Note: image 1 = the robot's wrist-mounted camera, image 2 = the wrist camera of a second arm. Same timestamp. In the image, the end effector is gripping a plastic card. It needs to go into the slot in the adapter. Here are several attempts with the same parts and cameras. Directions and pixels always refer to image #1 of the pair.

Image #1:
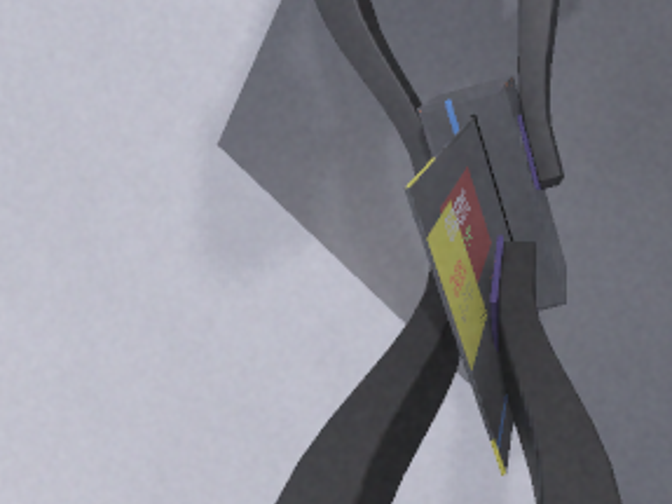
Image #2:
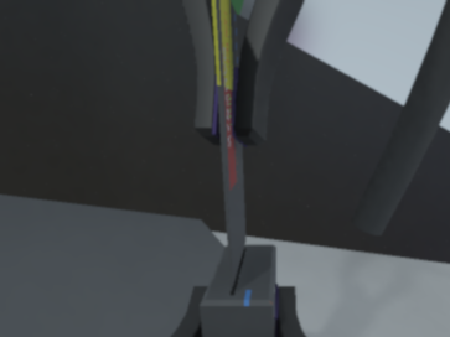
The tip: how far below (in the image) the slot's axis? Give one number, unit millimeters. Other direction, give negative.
0.1
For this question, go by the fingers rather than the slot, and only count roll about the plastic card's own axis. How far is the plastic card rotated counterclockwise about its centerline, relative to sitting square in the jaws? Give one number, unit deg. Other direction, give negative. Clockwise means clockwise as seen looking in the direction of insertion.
16
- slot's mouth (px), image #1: [501, 210]
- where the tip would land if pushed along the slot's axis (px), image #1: [501, 211]

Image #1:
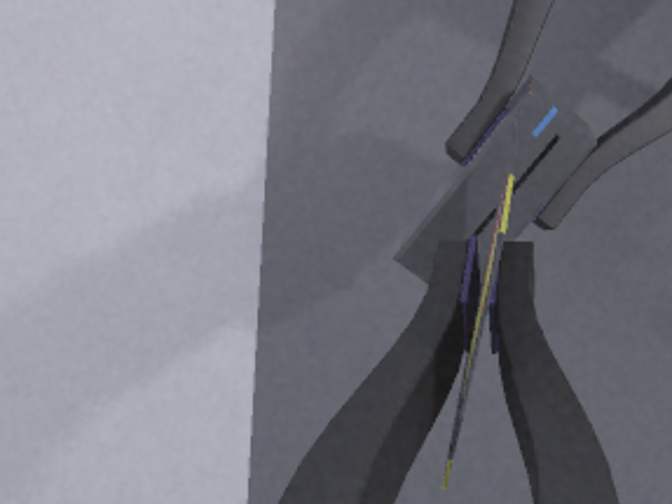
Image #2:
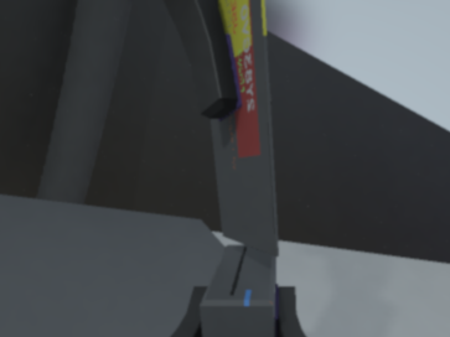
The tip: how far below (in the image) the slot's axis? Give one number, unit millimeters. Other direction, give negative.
-8.1
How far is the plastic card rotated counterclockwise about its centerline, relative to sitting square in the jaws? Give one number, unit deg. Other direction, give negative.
-13
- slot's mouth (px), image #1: [497, 208]
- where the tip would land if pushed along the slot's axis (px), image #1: [503, 181]

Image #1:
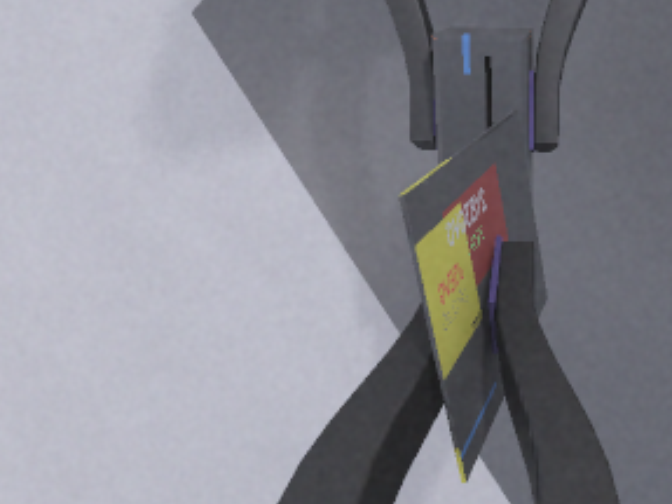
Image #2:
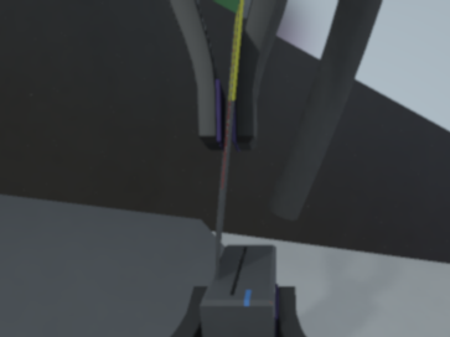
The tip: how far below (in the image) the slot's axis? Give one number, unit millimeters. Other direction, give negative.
12.6
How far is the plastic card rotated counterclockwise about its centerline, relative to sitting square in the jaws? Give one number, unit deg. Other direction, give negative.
9
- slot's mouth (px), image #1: [490, 162]
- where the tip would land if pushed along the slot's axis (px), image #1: [531, 207]

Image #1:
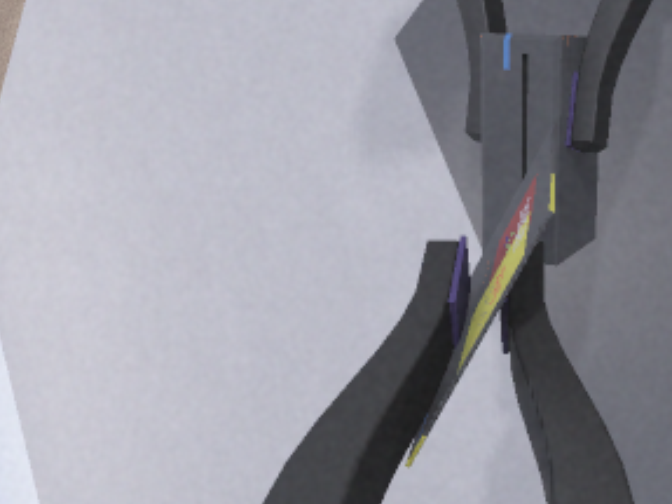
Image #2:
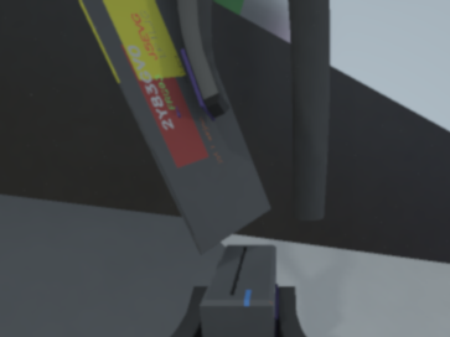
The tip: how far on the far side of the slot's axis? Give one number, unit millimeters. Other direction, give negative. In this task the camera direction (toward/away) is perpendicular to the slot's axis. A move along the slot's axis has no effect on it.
4.8
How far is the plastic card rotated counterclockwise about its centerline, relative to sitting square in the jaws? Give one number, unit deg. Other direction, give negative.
-28
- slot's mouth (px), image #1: [524, 154]
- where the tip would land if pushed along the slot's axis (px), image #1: [525, 201]

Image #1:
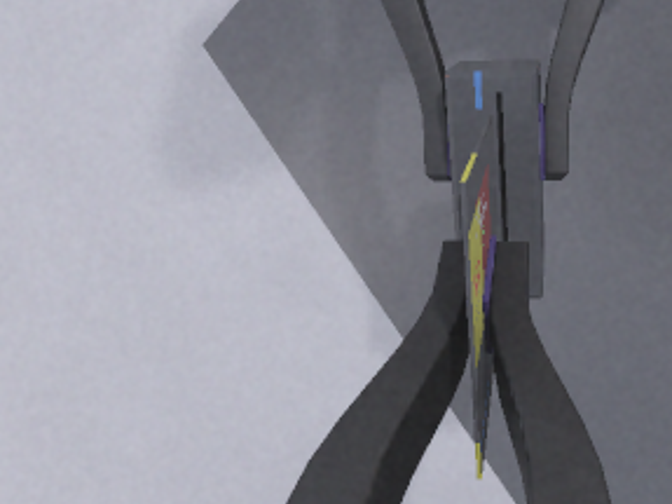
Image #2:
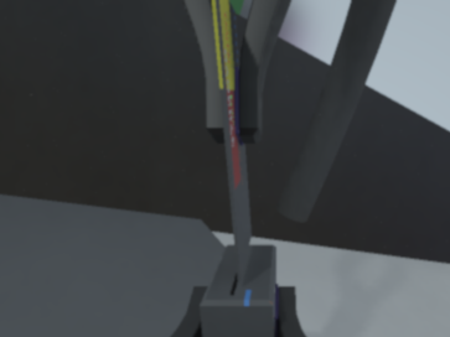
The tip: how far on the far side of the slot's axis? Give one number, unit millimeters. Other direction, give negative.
5.4
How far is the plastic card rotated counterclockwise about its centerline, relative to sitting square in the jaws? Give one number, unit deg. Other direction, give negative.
1
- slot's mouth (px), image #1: [503, 193]
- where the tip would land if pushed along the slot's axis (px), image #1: [496, 210]
